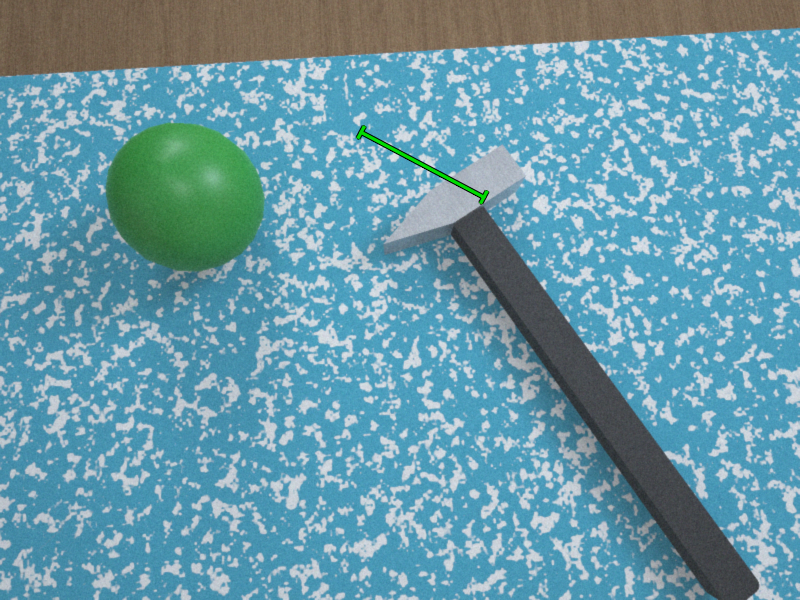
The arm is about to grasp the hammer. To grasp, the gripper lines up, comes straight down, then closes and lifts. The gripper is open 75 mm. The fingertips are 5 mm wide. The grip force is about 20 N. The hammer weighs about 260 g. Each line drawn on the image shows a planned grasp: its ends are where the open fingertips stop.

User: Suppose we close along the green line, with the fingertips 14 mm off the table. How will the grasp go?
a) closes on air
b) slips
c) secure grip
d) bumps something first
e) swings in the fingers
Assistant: d
